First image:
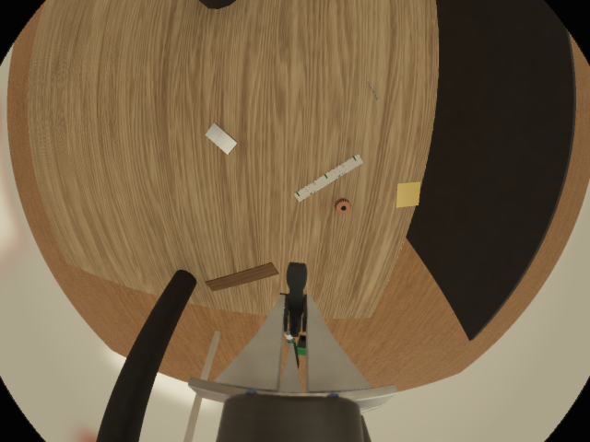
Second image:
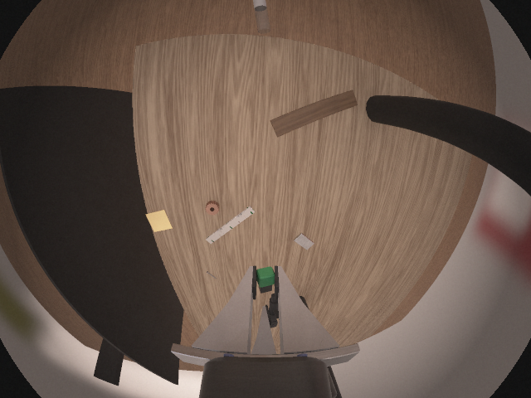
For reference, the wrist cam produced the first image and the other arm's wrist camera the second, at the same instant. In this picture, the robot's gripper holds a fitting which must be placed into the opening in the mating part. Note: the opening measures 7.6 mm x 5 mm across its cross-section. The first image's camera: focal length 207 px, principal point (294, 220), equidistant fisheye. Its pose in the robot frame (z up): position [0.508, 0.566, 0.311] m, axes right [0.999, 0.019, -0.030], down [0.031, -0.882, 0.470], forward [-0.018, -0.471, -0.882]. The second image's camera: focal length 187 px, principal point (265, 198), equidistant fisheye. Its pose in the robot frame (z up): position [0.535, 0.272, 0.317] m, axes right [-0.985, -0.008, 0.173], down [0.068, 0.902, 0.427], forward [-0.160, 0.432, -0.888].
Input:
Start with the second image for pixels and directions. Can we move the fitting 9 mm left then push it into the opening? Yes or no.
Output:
Yes. It's already straight, so go ahead.
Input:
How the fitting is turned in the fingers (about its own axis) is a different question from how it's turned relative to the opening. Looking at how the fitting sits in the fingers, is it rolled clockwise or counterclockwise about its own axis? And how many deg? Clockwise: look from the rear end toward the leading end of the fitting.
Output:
Can't tell exactly from this view: probably between 25° clockwise and 12° counterclockwise. I'd look again from closer, or from another side.
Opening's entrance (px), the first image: (304, 338)
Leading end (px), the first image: (294, 335)
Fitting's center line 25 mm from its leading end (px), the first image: (295, 317)
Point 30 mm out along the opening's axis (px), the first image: (307, 318)
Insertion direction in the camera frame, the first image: [-0.02, 0.90, 0.43]
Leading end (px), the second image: (275, 294)
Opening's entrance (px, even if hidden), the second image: (265, 288)
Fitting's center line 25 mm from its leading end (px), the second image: (273, 307)
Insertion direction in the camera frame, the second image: [0.02, -0.88, -0.47]
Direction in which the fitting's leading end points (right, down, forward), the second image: [0.02, -0.88, -0.47]
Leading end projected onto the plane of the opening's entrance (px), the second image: (275, 289)
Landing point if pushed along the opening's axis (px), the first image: (294, 340)
